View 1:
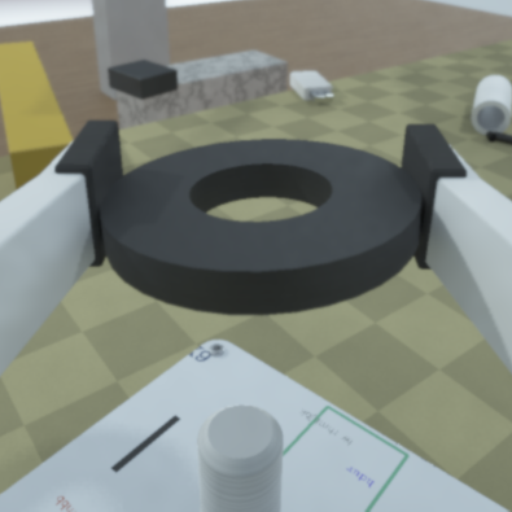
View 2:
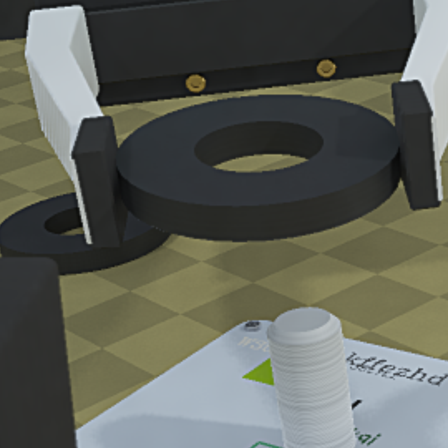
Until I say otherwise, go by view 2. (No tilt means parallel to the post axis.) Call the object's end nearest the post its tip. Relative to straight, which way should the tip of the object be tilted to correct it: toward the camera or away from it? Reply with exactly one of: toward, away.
toward
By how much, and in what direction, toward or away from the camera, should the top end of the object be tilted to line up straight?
4° away from the camera
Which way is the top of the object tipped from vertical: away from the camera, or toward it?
toward
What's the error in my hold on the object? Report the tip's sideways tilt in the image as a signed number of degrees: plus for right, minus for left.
-3°
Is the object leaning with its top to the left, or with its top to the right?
Top to the right
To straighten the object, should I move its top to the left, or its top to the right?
Top to the left
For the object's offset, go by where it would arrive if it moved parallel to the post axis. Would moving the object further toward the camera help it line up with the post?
No
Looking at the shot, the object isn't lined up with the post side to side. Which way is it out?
Left
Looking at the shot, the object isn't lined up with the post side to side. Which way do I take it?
Right
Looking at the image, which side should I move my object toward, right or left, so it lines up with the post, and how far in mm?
Right, 4 mm
